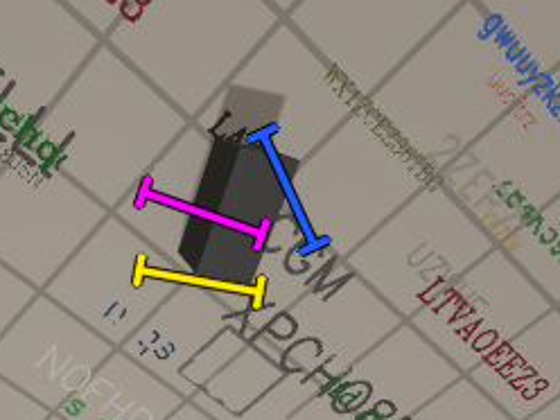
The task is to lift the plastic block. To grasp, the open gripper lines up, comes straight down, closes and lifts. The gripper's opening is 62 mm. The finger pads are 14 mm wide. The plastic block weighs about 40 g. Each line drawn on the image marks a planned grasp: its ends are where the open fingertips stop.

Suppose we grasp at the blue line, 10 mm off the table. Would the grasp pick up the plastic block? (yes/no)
no
